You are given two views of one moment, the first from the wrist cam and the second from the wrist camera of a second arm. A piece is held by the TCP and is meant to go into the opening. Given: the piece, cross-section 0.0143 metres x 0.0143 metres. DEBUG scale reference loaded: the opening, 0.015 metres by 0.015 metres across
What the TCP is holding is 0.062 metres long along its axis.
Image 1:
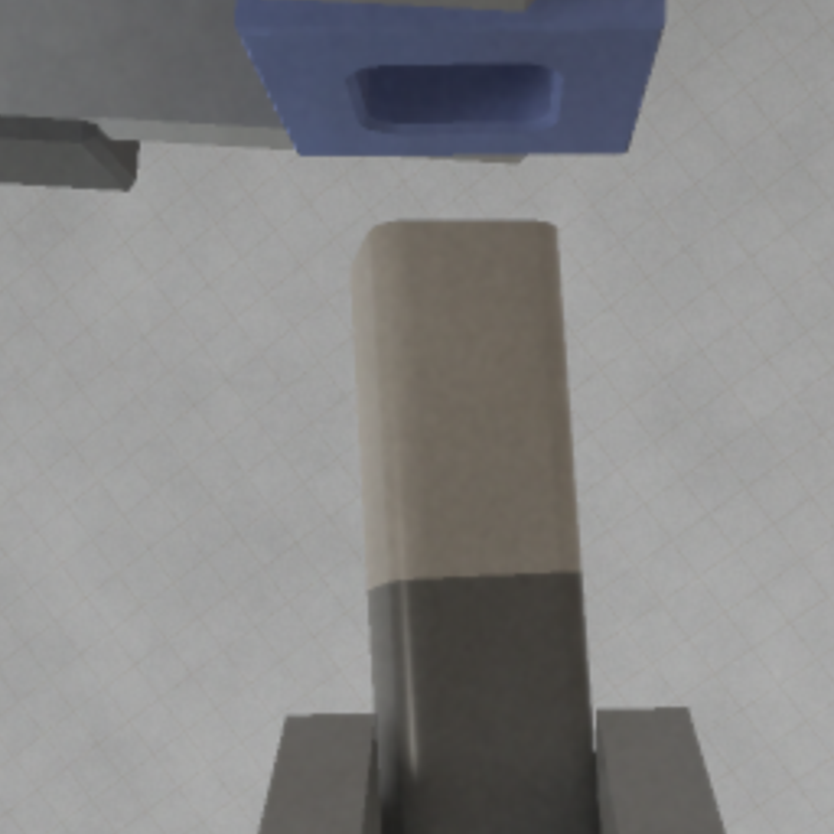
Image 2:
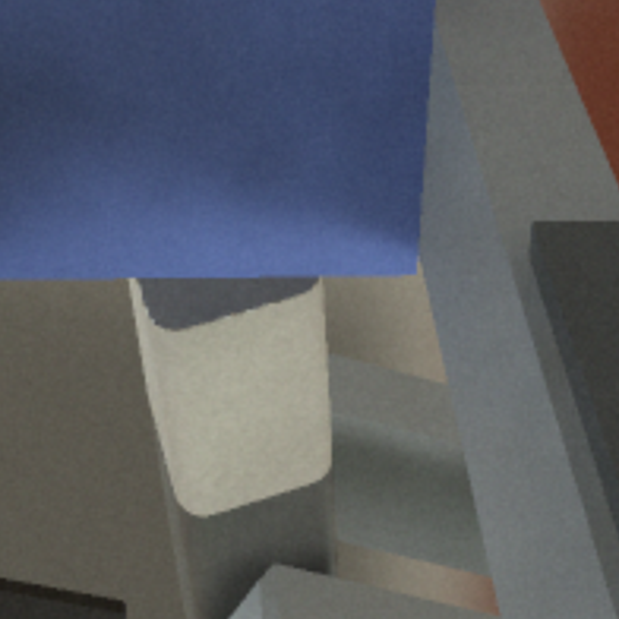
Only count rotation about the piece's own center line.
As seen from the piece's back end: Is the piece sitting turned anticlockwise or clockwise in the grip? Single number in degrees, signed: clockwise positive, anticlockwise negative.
14
